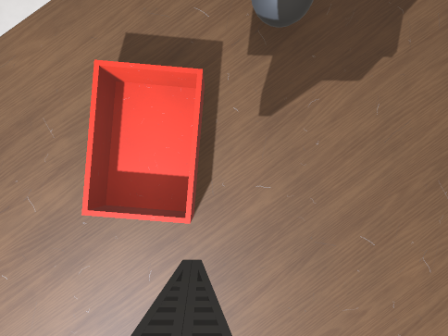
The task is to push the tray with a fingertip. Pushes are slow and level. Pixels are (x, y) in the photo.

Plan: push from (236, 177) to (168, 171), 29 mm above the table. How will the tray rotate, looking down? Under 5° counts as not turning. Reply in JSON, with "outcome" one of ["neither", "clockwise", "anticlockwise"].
{"outcome": "clockwise"}
